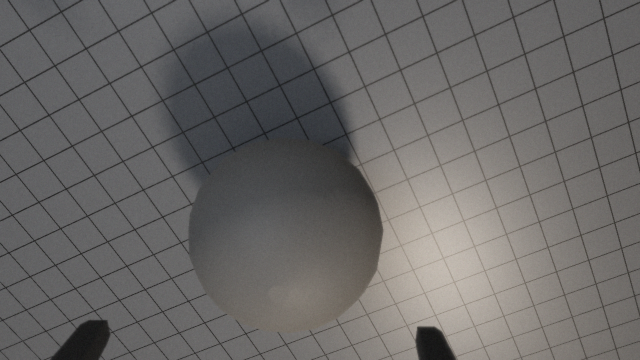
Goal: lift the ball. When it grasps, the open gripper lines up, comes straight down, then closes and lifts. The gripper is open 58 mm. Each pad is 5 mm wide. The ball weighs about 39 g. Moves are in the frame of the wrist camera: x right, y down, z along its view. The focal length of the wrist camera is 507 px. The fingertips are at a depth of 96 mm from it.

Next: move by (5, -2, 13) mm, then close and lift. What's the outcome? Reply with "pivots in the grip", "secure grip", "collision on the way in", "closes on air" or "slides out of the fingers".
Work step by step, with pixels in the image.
Open fingertips: (156, 302) and (427, 307)
Their height above the table: 52 mm
Way in: clear.
Between the pads: nothing. They close 2 mm short of it.
Answer: closes on air

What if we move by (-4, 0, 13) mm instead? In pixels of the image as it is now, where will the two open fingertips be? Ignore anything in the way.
(115, 309) and (386, 315)

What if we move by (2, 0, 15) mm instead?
(144, 308) and (411, 313)
